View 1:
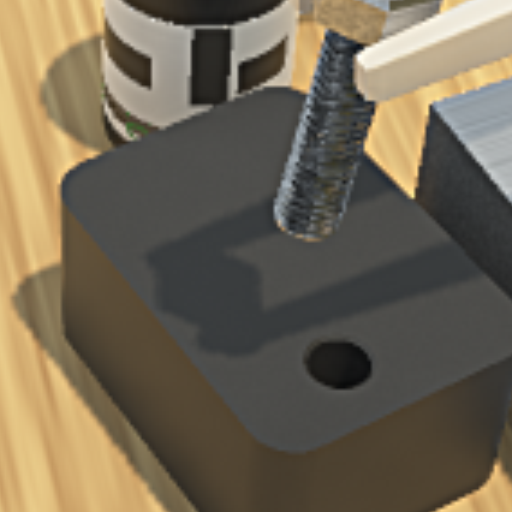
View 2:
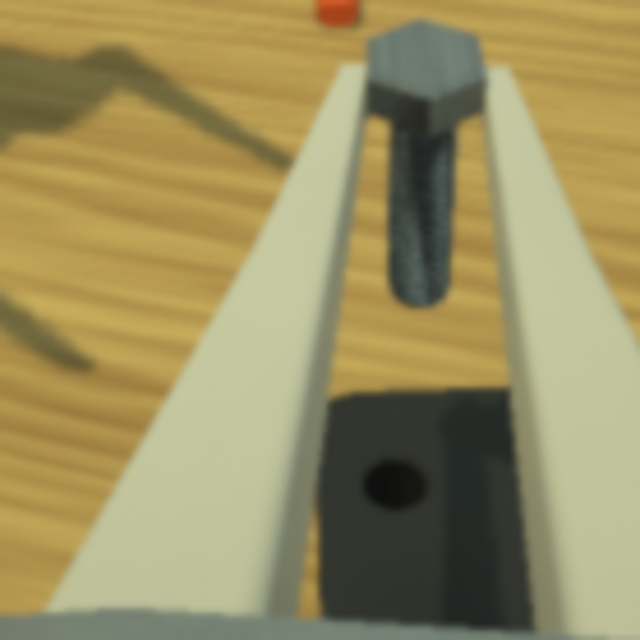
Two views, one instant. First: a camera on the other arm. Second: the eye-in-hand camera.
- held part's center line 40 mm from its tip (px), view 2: (424, 81)
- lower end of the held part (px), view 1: (305, 218)
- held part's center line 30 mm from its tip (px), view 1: (355, 57)
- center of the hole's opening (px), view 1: (339, 361)
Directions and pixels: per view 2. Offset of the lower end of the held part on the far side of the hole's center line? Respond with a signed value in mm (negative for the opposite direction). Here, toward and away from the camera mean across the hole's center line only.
7
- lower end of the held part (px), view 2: (418, 286)
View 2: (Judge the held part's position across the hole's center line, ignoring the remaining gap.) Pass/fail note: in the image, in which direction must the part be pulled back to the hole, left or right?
Left
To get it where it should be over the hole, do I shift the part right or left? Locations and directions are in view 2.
left
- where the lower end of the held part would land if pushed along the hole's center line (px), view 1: (289, 361)
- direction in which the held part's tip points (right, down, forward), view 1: [-0.10, 0.69, 0.71]
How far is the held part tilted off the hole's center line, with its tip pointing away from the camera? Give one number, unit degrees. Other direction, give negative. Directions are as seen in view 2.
10
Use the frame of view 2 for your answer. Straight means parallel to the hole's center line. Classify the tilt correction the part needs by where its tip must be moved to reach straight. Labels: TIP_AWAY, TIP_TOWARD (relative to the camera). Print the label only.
TIP_TOWARD
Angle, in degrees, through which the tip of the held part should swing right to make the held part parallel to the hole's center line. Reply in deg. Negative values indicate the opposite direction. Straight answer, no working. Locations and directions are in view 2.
0
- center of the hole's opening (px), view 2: (395, 481)
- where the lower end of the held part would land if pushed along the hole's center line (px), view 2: (415, 447)
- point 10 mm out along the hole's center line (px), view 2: (395, 433)
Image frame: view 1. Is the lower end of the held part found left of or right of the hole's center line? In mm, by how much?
left, 8 mm
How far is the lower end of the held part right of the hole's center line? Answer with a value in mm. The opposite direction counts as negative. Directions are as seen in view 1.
-8
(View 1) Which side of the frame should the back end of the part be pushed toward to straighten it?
Left
